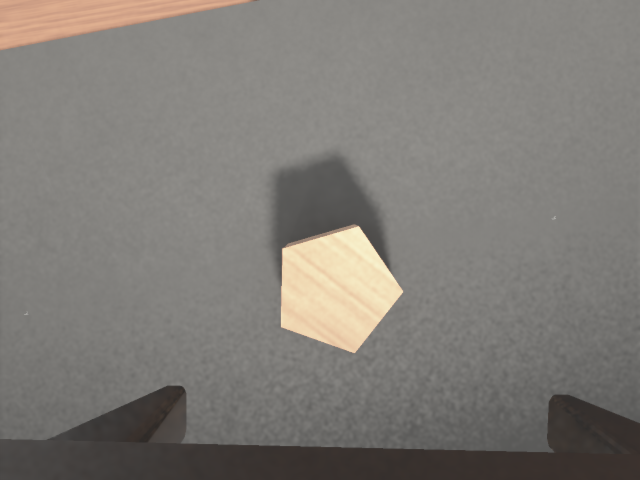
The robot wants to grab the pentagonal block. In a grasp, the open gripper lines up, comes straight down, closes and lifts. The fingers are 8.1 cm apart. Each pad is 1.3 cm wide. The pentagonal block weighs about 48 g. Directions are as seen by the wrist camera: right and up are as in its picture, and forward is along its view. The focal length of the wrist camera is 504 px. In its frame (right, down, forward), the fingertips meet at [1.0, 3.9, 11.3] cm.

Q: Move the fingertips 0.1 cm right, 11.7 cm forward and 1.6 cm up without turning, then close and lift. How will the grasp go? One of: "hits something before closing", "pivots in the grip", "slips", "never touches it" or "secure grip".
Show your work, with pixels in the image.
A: Open fingertips: [255, 289] and [433, 293]
Their height above the table: 3.8 cm
Way in: clear.
Between the pads: nothing. They close 0.2 cm short of it.
Answer: never touches it

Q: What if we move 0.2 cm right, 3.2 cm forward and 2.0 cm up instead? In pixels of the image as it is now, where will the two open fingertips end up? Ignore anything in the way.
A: [224, 305] and [506, 311]

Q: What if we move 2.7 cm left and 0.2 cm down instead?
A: [66, 422] and [427, 430]
